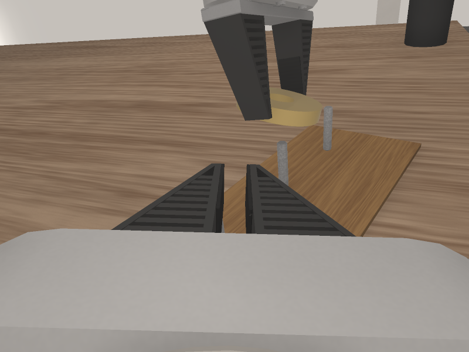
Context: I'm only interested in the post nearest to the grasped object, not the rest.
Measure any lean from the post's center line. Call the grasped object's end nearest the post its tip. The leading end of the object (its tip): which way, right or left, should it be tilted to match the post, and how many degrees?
Right, 14°
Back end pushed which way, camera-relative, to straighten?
Toward the camera.
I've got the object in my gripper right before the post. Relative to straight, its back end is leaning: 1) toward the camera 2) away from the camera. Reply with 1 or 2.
2
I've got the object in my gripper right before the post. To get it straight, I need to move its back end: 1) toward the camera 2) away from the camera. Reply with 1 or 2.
1
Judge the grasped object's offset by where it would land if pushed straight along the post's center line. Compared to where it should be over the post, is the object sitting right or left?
left
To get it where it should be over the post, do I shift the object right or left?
right
